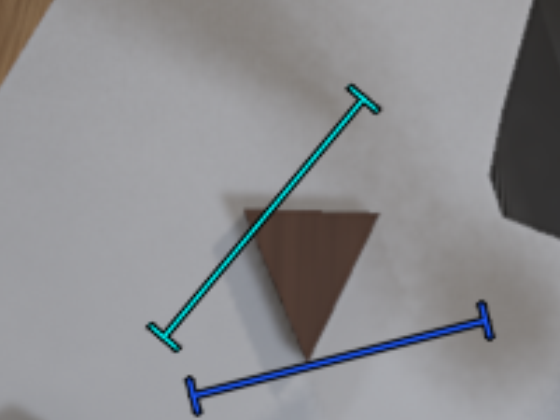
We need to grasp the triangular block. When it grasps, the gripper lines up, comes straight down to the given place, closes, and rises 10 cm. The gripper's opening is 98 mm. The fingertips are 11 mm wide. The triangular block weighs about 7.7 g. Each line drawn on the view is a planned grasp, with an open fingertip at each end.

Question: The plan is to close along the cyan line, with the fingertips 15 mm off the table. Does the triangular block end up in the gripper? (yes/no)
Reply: no
